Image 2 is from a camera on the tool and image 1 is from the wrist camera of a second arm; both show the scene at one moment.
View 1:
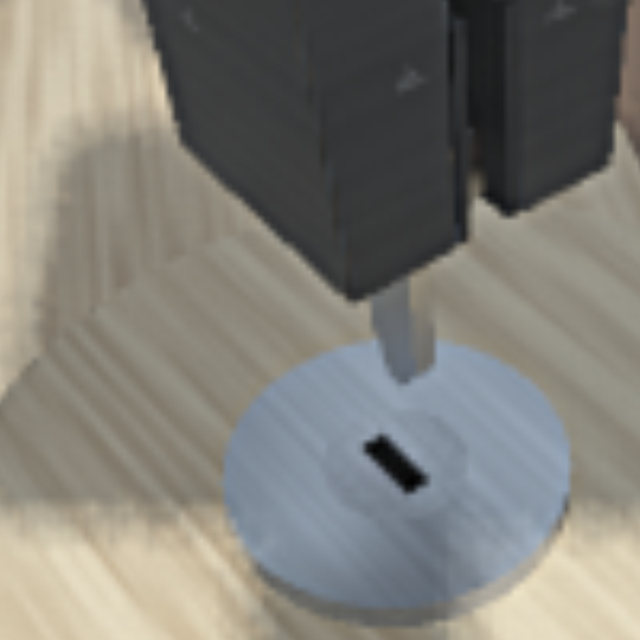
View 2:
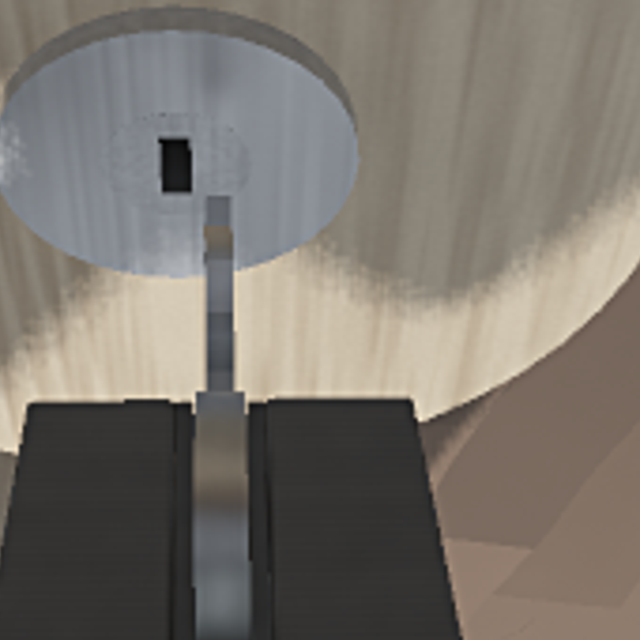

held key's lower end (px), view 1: (404, 374)
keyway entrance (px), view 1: (395, 463)
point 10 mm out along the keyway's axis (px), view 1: (388, 384)
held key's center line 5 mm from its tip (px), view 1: (401, 332)
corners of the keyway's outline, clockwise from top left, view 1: (360, 446), (383, 432), (432, 480), (407, 495)
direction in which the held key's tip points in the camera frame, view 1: [0.03, 0.68, 0.73]
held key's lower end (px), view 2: (218, 204)
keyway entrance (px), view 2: (175, 165)
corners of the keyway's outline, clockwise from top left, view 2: (158, 136), (190, 136), (192, 193), (161, 193)
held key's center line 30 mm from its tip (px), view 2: (222, 571)
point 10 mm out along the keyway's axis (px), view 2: (174, 261)
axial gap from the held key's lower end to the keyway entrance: 7 mm
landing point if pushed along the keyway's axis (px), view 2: (217, 142)
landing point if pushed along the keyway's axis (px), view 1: (408, 425)

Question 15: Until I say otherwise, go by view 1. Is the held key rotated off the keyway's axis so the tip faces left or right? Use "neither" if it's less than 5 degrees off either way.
neither

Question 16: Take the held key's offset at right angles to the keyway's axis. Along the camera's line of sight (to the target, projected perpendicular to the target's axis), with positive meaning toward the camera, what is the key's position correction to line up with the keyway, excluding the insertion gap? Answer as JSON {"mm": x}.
{"mm": 4}

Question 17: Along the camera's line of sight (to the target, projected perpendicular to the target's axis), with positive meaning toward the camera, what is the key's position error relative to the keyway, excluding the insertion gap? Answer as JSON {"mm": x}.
{"mm": -4}

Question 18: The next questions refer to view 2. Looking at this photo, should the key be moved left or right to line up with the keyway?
It should be moved left.

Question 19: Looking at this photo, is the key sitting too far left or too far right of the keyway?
It's sitting too far right.
